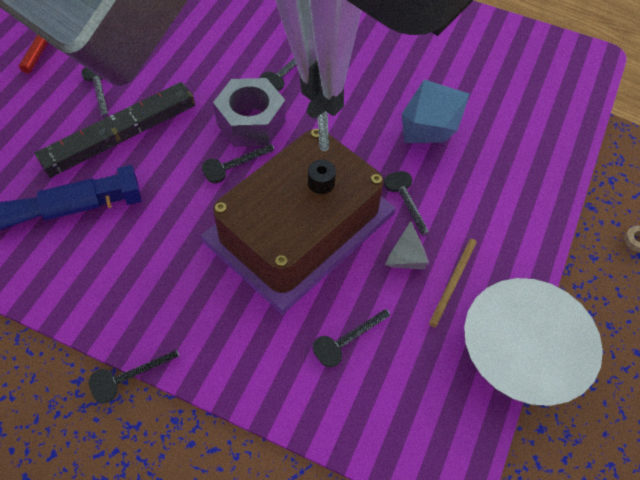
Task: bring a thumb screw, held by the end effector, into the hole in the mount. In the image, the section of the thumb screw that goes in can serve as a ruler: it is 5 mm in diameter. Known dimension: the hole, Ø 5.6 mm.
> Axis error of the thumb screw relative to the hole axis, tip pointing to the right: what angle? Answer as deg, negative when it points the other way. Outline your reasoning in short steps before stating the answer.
Tip at (324, 146)
30 mm back along its center line: (322, 114)
If it were straight, that would be at (326, 106)
The difference has a component of 3.4 px to the left
At about 2.11 px/mm, that's 3.4 / 2.11 = 1.6 mm
Its back end leans asin(1.6 / 30) = 3° that way, so its tip points to the right
Answer: 3
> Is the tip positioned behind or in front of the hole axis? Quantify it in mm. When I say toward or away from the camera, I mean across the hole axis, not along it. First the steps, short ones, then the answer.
Tip at (324, 146), hole at (321, 170)
Gap along the axis ≈ 17.6 mm
Pushed straight in, it lands at (323, 168)
Its miss has a component of 2.0 px away from the viewer
Scale that way ≈ 1.49 px/mm
Offset = 2.0 / 1.49 = 1.3 mm
Answer: behind, 1.3 mm
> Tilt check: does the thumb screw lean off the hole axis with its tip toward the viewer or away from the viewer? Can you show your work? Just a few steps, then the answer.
If it were straight, the thumb screw would be seen about 39° from end-on
It's seen about 31° from end-on
Its back end leans 39 - 31 = 8° toward the viewer, so its tip points away from the viewer
Answer: away
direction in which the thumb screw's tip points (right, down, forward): [0.03, 0.39, 0.92]
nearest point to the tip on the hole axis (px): (322, 148)
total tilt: 9°
